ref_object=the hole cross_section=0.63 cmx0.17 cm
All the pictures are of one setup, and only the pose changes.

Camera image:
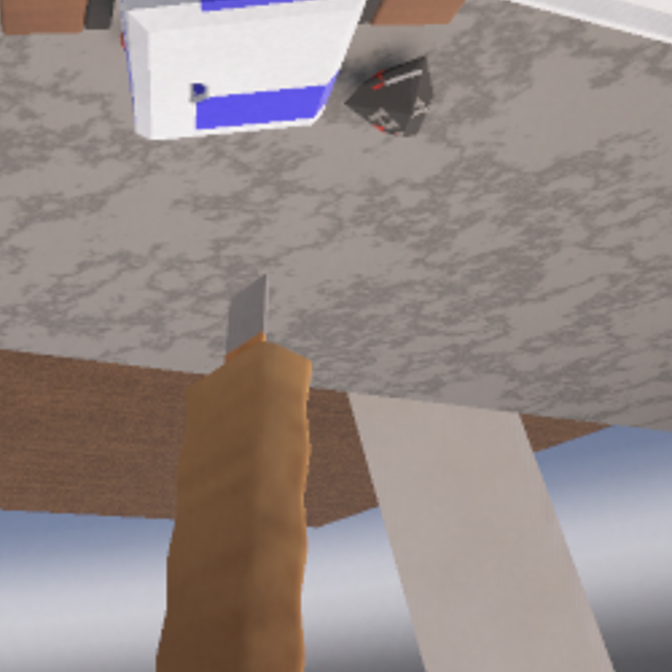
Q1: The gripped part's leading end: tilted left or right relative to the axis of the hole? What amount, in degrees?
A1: 12° right
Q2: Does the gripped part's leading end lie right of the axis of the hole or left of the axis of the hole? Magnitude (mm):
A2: 1.9 mm right
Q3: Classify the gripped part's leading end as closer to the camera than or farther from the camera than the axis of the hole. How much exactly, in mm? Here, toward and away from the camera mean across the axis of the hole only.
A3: 0.0 mm
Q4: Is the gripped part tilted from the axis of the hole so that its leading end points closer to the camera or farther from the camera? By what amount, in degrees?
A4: 24° farther
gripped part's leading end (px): (252, 288)

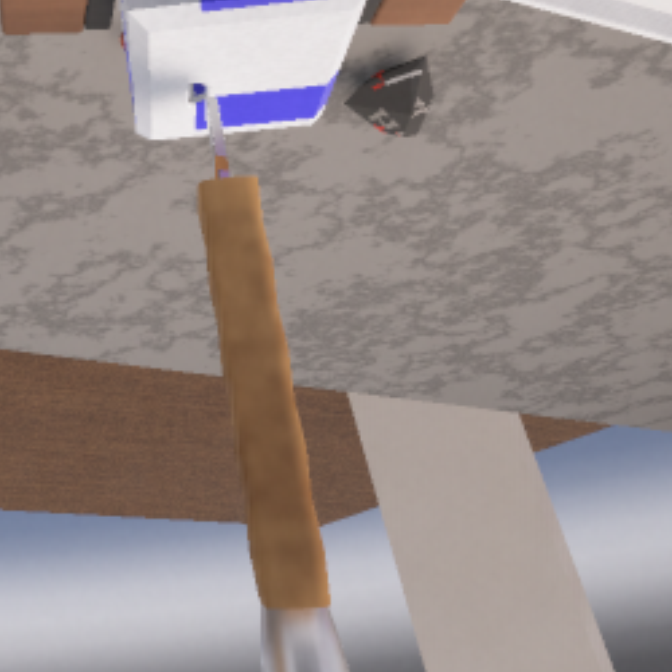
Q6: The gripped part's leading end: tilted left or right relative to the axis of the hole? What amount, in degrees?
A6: 0°
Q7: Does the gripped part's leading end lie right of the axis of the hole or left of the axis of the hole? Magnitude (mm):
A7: 1.0 mm right
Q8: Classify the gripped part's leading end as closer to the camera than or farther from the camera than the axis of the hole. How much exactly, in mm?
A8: 3.2 mm closer
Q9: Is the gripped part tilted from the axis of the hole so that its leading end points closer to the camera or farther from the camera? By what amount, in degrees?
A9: 0°
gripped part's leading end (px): (211, 104)

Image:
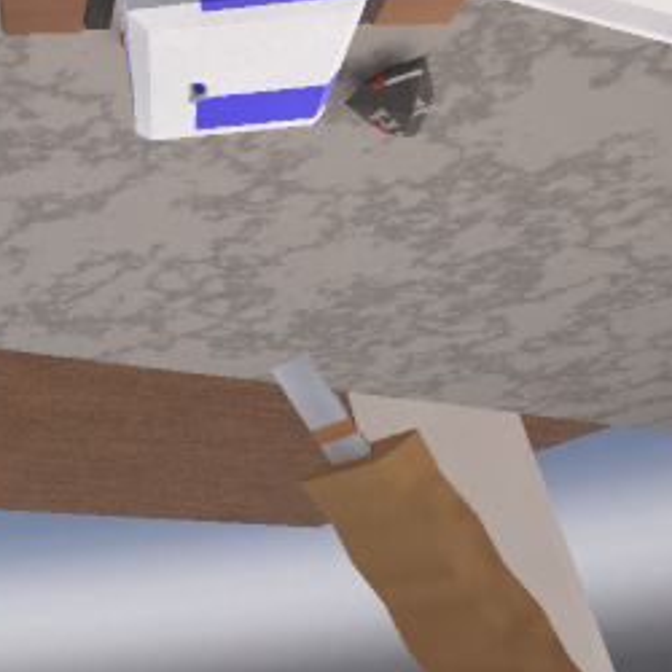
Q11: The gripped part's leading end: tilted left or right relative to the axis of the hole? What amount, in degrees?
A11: 26° left
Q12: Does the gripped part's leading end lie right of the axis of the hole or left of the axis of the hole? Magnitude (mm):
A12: 4.0 mm right
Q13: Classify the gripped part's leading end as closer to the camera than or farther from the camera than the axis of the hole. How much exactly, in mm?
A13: 2.6 mm closer
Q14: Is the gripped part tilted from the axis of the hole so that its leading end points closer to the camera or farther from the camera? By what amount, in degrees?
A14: 11° closer
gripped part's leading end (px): (290, 358)

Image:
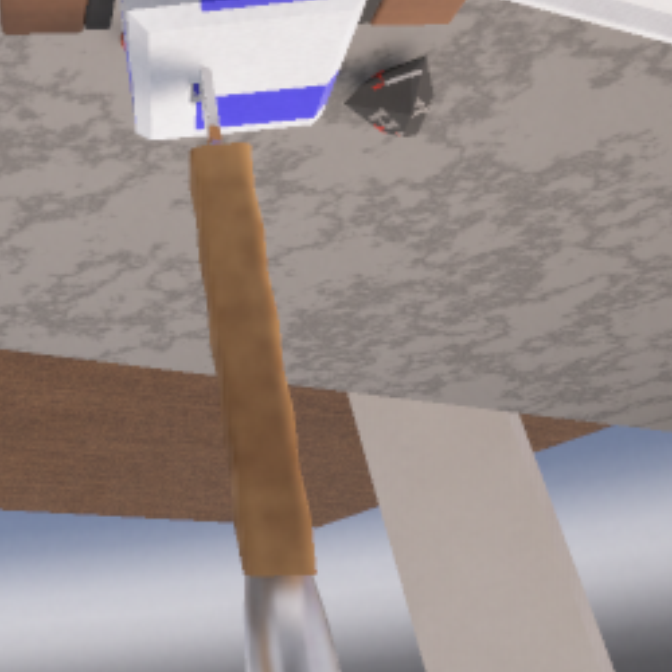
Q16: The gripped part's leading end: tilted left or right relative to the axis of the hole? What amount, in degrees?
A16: 1° right
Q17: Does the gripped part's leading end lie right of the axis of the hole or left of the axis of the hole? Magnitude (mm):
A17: 0.9 mm right
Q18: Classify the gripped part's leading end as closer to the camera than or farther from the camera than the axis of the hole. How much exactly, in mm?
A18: 5.3 mm closer
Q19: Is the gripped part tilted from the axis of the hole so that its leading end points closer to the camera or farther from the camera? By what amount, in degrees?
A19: 2° farther
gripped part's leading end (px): (205, 76)

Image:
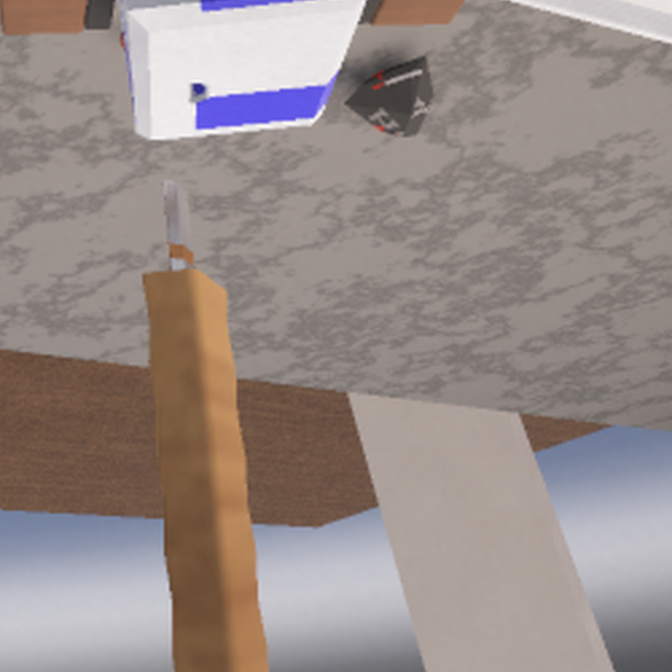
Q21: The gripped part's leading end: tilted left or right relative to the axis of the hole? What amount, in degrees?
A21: 3° right
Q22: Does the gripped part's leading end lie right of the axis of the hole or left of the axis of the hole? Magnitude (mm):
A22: 3.3 mm left
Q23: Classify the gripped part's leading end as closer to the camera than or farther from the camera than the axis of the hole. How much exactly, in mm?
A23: 1.2 mm closer
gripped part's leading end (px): (176, 187)

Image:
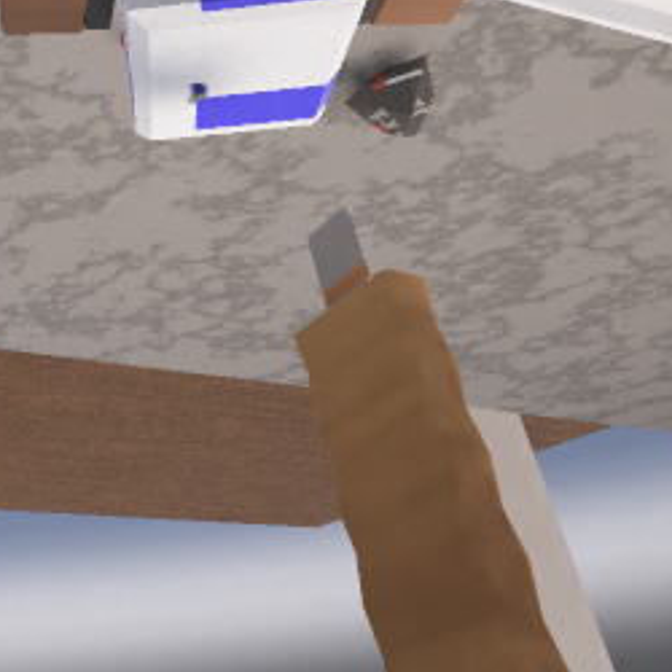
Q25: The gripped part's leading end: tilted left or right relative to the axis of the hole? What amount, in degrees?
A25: 4° left
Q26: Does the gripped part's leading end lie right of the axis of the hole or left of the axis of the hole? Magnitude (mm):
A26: 9.5 mm right
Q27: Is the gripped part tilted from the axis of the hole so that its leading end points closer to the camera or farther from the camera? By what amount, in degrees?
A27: 19° farther
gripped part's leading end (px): (330, 222)
